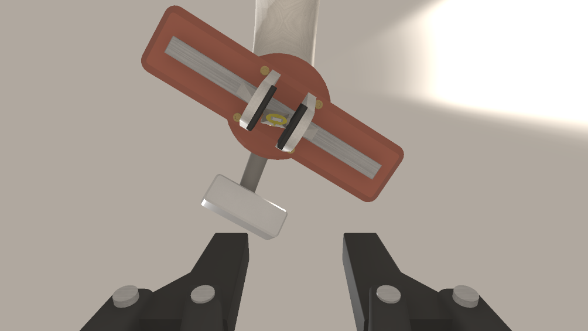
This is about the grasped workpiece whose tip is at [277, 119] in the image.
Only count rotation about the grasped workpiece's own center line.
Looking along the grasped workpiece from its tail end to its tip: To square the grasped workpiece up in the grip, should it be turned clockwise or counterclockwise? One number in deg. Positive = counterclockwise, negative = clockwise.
18

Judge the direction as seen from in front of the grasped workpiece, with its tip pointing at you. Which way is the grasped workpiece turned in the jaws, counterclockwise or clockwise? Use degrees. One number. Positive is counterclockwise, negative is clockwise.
18
